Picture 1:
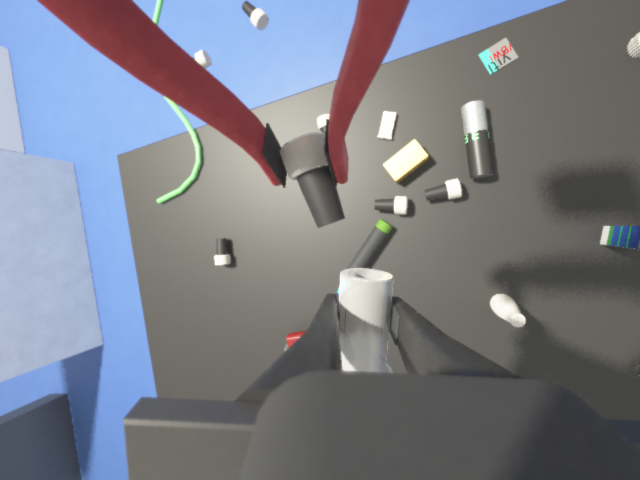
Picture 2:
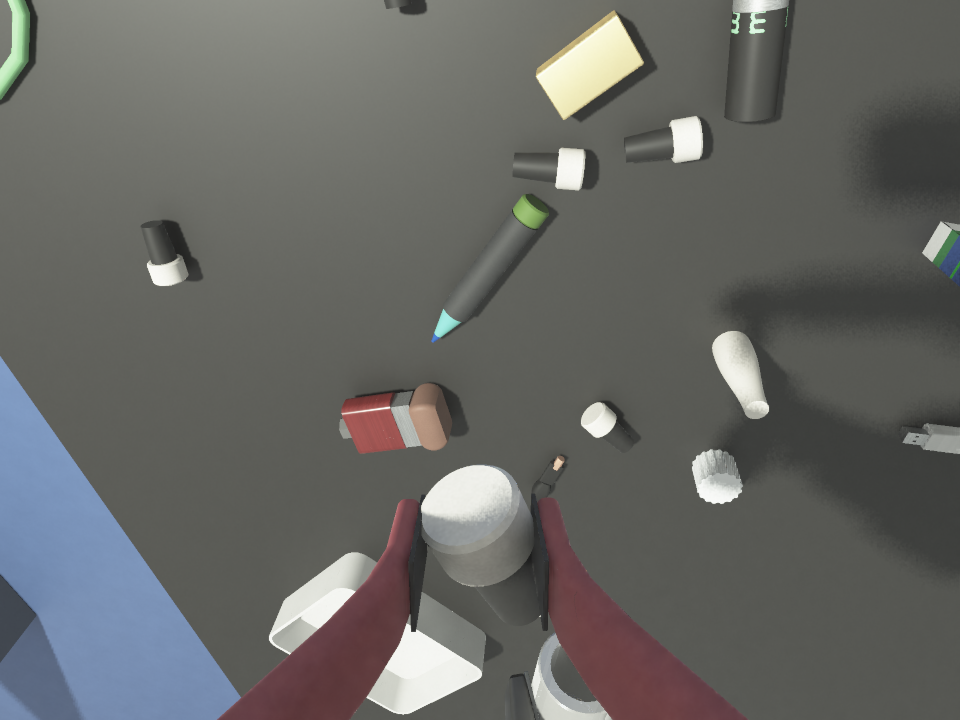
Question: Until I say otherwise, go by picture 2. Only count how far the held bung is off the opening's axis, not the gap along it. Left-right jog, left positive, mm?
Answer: -16.1 mm
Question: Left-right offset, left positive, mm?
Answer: 16.1 mm
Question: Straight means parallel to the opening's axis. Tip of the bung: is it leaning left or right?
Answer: Right.
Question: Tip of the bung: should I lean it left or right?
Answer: Left.
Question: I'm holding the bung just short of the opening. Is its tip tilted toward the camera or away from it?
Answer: Away from the camera.
